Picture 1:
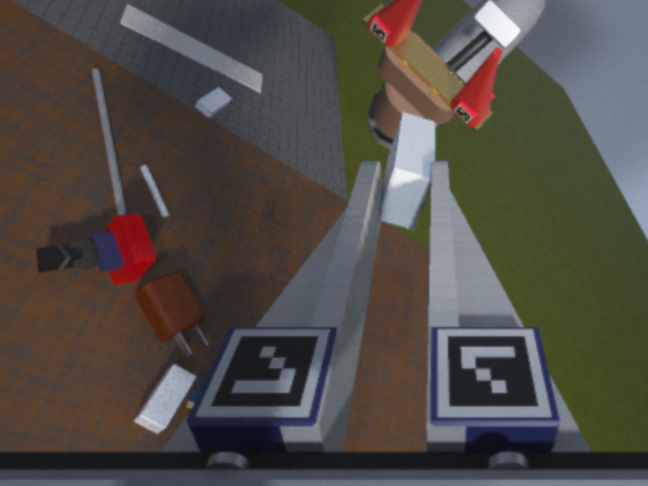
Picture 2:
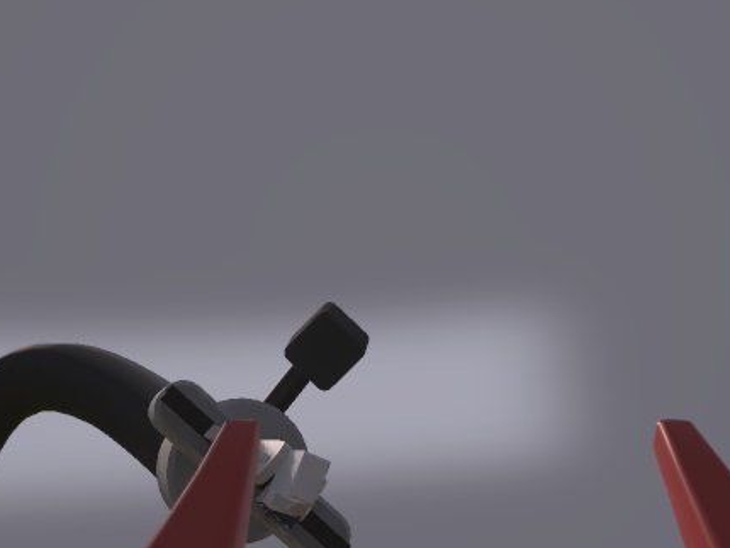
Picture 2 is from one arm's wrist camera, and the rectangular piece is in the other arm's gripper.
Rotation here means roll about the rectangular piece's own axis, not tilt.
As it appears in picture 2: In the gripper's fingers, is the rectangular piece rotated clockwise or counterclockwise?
Counterclockwise

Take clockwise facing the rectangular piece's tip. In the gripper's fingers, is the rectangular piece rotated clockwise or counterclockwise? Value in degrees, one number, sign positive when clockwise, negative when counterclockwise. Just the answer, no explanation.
-19

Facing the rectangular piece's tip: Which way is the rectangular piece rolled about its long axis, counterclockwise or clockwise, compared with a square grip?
Counterclockwise

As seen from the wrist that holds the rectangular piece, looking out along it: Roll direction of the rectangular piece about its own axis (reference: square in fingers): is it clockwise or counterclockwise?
Clockwise
